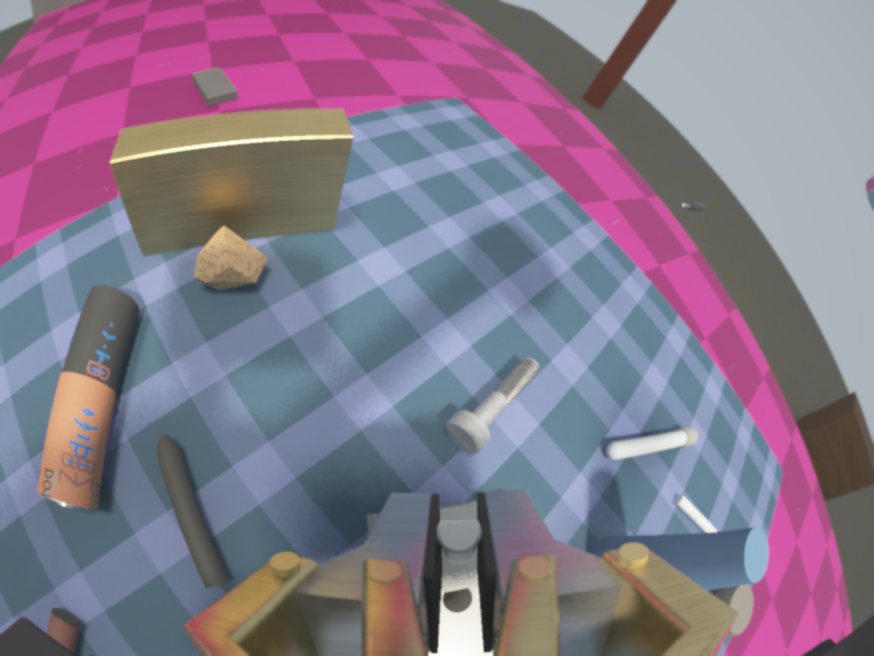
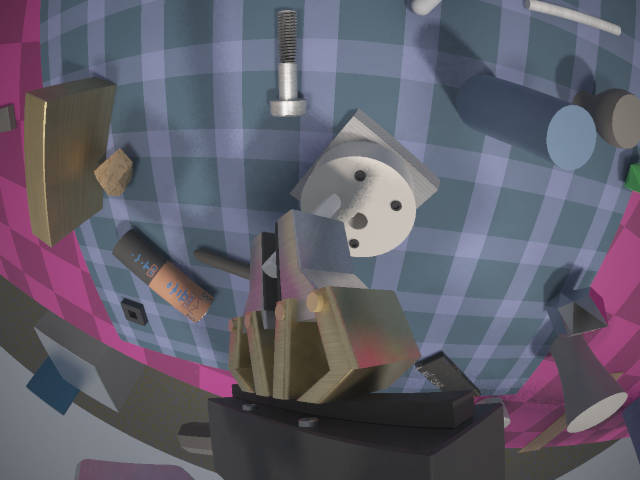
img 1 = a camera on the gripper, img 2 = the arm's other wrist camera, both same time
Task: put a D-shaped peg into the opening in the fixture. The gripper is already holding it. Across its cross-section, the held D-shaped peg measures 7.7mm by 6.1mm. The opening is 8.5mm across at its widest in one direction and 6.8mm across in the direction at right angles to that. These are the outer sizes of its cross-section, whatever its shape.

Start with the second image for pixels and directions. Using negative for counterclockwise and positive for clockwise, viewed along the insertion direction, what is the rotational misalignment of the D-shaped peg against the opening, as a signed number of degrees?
+8.6°
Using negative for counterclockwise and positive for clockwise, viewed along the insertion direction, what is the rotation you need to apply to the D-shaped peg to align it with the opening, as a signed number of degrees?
-8.6°
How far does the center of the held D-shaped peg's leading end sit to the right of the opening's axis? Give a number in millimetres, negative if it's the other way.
-12
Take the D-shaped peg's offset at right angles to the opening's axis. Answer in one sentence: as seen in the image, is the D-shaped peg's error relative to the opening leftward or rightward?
Its error is leftward.
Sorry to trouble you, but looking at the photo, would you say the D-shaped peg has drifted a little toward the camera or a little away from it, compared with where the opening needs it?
toward
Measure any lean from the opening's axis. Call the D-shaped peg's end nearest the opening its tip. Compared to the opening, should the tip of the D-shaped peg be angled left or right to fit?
Left.
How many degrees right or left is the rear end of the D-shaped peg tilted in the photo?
15.4° left.
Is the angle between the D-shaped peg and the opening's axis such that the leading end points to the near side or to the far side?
near side
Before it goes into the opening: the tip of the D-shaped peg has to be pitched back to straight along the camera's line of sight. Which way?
Away from the lens
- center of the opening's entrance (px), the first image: (457, 598)
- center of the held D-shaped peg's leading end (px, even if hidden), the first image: (459, 551)
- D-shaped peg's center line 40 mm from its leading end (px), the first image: (459, 534)
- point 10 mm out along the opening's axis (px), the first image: (467, 605)
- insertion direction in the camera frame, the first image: [-0.20, 0.47, 0.86]
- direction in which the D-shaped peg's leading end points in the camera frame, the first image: [0.05, 0.61, 0.79]
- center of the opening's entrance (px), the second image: (357, 221)
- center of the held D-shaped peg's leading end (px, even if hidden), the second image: (332, 200)
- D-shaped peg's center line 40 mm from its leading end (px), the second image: (275, 263)
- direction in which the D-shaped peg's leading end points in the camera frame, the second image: [0.48, -0.58, 0.66]
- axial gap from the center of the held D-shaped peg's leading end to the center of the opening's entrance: 2 mm
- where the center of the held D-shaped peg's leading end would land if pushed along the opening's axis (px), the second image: (333, 197)
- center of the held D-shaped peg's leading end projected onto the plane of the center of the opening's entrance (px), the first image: (457, 551)
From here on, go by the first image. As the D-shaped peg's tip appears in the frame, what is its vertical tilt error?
Tip tilted down
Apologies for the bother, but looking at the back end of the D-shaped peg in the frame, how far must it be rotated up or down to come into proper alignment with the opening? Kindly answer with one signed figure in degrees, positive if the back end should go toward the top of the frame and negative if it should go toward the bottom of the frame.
-8.9°
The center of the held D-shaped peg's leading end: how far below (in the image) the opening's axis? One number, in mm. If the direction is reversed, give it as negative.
-14
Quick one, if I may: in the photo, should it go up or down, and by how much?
Down, 14 mm
